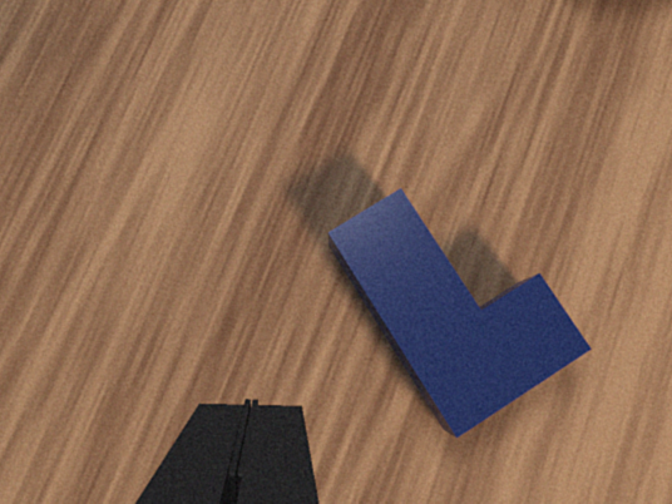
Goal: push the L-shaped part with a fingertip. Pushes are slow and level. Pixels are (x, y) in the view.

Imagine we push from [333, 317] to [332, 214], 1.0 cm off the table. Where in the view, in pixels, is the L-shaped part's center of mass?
[446, 316]

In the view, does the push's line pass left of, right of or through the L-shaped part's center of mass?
Left of it

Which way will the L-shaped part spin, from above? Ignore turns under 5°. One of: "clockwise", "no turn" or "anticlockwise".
clockwise
